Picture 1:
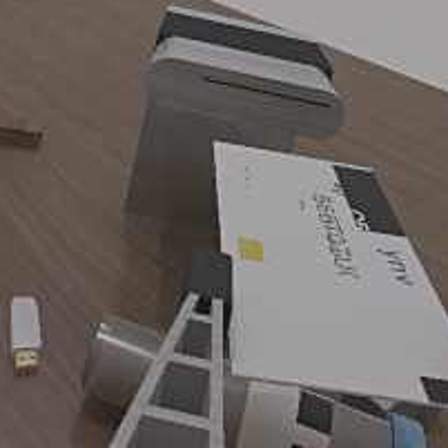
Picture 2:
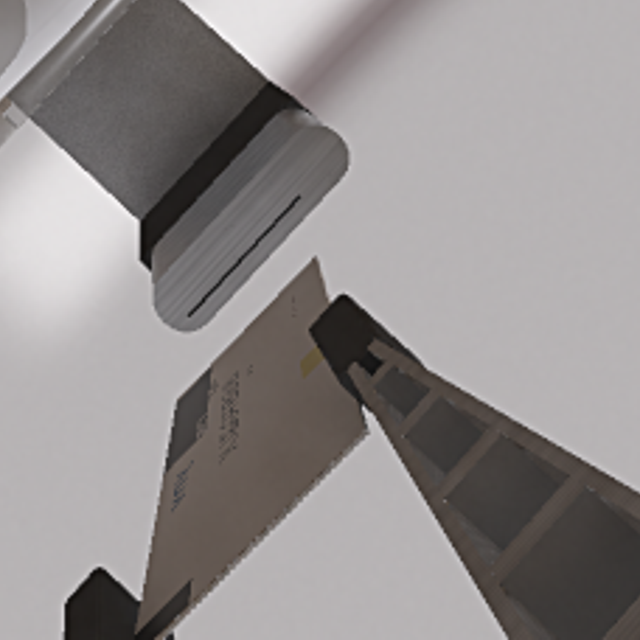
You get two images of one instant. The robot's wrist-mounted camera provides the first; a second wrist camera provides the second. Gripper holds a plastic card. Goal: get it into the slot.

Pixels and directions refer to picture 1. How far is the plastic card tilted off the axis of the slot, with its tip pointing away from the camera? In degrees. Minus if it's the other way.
-8

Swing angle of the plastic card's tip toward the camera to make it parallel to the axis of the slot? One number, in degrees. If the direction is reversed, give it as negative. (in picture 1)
-8

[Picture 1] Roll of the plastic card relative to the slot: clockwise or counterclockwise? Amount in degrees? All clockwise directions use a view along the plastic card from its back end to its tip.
0°

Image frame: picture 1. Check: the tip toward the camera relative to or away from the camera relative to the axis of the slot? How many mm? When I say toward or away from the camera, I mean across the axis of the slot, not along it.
Away, 5.5 mm

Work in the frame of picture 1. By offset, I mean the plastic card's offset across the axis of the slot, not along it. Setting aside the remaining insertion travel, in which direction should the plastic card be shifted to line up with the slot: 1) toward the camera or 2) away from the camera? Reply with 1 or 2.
1
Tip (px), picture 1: (292, 156)
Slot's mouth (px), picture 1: (265, 92)
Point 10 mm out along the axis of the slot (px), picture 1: (267, 100)
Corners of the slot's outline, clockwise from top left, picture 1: (205, 77), (327, 104), (326, 107), (204, 80)
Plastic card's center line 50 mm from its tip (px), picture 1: (325, 263)
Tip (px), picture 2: (246, 329)
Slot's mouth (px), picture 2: (244, 256)
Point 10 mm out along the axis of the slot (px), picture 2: (248, 266)
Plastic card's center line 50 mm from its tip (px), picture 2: (246, 429)
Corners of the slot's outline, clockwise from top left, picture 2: (296, 196), (299, 199), (192, 315), (189, 312)
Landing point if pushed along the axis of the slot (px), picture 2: (225, 261)
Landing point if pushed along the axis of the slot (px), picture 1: (277, 102)

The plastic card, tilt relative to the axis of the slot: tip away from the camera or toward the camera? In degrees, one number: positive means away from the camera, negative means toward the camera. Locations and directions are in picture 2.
+4

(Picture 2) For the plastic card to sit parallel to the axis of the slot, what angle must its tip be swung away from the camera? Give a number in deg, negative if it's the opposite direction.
-4

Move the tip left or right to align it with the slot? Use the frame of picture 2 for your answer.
Right

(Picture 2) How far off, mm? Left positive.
6.5 mm
